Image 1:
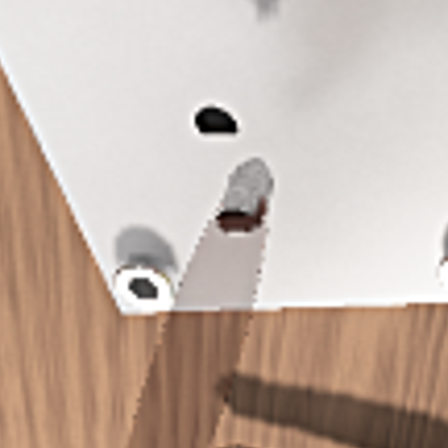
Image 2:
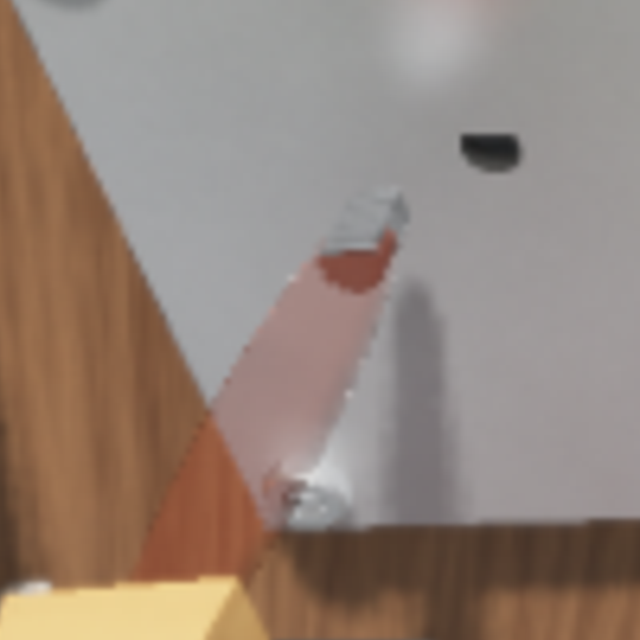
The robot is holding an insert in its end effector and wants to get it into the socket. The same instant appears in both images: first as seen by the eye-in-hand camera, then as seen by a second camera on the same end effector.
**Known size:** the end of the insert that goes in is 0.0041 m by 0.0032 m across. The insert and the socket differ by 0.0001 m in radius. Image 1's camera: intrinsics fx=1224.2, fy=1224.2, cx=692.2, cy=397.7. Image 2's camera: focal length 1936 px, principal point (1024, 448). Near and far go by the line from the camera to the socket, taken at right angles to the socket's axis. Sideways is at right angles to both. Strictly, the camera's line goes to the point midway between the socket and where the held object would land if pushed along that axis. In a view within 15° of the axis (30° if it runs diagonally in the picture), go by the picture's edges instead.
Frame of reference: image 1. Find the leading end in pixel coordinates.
(257, 164)
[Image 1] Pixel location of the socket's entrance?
(216, 124)
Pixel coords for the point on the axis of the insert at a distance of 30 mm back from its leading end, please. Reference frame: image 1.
(183, 398)
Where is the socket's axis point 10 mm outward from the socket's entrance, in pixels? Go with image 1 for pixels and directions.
(187, 179)
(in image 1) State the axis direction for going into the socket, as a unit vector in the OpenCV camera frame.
[0.00, -0.70, 0.71]
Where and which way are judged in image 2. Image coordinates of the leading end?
(387, 194)
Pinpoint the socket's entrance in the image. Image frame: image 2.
(491, 149)
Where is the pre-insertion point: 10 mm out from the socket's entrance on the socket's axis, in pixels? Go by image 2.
(462, 241)
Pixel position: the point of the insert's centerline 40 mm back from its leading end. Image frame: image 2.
(177, 603)
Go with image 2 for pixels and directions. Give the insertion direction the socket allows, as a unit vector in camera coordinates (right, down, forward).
[0.00, -0.72, 0.70]
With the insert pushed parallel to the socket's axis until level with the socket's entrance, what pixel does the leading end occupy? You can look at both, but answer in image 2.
(407, 139)
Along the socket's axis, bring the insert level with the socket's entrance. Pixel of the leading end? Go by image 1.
(272, 131)
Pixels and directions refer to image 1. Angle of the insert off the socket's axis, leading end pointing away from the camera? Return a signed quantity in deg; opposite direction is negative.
-6
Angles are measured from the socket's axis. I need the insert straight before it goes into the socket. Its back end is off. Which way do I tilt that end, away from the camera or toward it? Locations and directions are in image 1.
Toward the camera.
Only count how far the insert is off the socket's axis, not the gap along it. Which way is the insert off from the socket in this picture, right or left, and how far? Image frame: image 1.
Right, 5.1 mm
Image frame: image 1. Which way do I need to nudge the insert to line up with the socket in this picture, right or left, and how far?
Left, 5.1 mm
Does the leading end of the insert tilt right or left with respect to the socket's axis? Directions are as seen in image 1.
Left
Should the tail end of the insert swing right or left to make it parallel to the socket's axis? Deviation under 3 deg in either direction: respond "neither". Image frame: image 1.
Left
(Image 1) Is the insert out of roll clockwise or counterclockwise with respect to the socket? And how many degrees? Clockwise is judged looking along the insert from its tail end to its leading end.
Hard to tell from this view: probably between 1 deg clockwise and 31 deg counterclockwise. A closer look or another angle would help.
